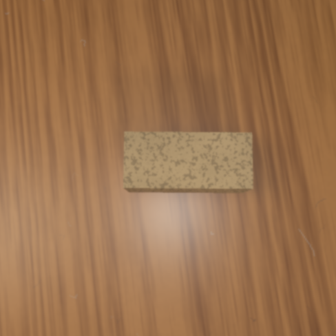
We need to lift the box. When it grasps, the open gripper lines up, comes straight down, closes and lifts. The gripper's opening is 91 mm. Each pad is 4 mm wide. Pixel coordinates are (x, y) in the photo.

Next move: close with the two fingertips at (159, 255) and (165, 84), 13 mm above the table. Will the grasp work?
Yes.
